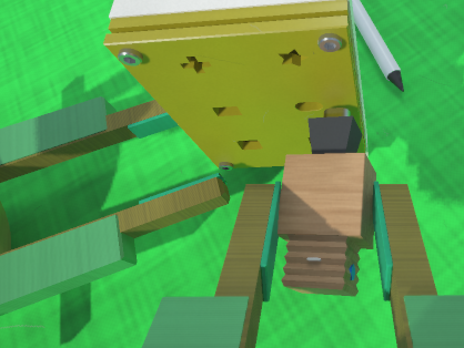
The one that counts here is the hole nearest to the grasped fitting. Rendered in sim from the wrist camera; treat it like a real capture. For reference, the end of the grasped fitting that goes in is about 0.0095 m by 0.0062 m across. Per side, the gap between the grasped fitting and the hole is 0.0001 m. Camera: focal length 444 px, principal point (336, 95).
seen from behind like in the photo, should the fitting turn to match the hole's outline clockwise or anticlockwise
clockwise
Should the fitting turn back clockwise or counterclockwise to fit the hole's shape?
clockwise
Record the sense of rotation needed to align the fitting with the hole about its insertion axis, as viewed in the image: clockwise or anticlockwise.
clockwise
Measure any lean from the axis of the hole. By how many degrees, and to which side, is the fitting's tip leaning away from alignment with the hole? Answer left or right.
5 degrees, right
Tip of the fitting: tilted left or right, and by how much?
Right by 5°
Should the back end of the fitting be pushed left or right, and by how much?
Right, 5°
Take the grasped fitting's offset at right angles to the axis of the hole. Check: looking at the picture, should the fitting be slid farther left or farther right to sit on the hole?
Farther left
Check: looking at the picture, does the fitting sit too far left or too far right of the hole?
Too far right
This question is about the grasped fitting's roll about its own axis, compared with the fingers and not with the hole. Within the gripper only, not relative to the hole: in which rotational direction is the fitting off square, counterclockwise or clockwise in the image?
Counterclockwise
